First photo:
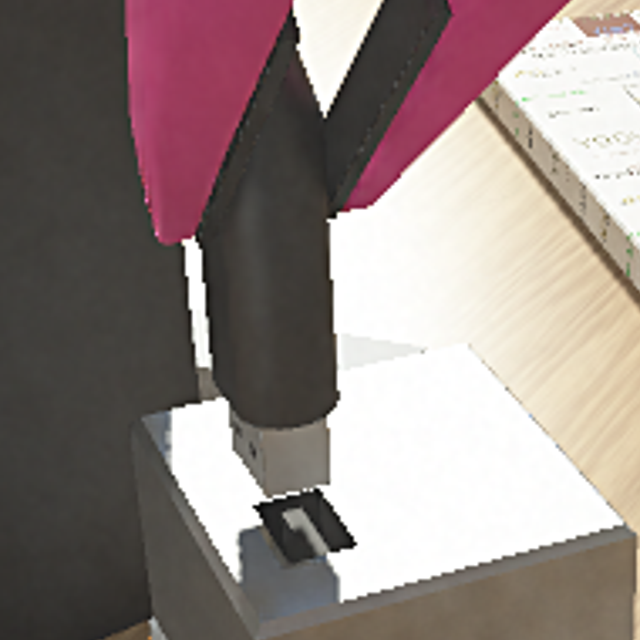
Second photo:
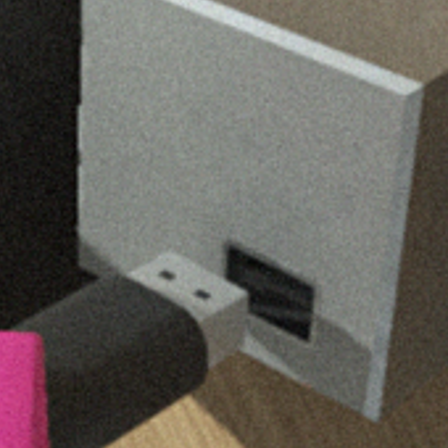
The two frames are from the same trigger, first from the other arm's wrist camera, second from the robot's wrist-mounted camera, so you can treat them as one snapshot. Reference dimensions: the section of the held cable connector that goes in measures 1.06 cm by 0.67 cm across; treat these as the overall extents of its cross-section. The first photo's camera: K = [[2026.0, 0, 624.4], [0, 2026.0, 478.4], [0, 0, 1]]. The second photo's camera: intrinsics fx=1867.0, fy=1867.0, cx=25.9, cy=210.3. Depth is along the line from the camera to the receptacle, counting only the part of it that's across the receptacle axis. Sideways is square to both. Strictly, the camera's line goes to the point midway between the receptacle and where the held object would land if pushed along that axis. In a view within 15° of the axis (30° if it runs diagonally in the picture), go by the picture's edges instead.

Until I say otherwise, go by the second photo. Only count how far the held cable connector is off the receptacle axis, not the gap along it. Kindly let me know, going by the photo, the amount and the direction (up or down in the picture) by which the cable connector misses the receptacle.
Up, 3 mm
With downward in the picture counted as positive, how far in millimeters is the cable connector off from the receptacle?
-3 mm
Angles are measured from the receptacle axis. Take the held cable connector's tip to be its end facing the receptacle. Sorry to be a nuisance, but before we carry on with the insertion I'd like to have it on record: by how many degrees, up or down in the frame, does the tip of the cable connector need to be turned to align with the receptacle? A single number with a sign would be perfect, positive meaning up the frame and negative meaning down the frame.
+3°
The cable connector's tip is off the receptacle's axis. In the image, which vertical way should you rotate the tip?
Up
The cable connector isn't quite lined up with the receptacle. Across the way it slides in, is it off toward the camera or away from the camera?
away
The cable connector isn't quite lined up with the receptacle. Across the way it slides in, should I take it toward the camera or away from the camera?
toward
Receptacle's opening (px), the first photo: (305, 525)
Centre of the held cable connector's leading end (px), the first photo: (281, 467)
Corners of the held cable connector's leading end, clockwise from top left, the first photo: (231, 449), (296, 435), (333, 485), (266, 500)
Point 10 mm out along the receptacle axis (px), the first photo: (298, 438)
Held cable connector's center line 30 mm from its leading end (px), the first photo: (258, 179)
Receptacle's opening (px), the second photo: (268, 293)
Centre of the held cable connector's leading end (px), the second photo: (207, 297)
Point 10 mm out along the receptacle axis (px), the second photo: (207, 336)
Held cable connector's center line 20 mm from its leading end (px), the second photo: (70, 379)
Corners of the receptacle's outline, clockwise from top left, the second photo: (228, 243), (315, 286), (309, 343), (223, 299)
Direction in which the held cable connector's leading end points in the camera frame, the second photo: [0.71, -0.37, 0.59]
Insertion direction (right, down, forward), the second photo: [0.68, -0.40, 0.61]
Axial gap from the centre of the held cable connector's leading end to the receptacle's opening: 4 mm
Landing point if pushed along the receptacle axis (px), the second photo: (233, 280)
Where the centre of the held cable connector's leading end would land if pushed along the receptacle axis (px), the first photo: (284, 503)
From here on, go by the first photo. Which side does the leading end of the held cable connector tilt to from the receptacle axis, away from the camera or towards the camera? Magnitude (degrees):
Towards, 3°
